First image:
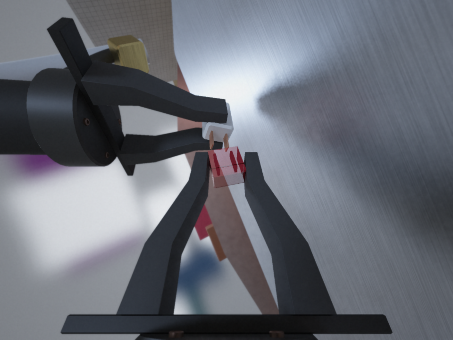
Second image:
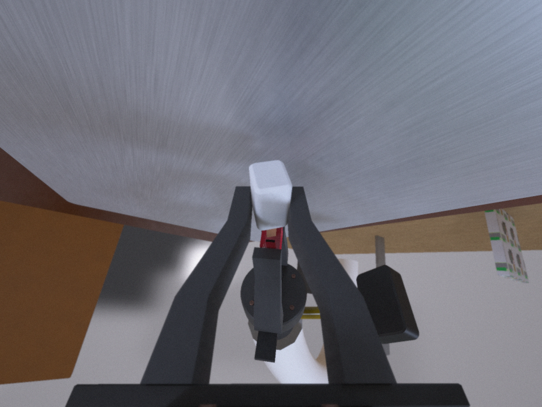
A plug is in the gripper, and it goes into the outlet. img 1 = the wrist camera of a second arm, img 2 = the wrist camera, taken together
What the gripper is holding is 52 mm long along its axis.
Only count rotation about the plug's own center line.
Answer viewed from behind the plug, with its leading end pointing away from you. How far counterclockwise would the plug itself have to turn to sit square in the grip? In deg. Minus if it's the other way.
-12
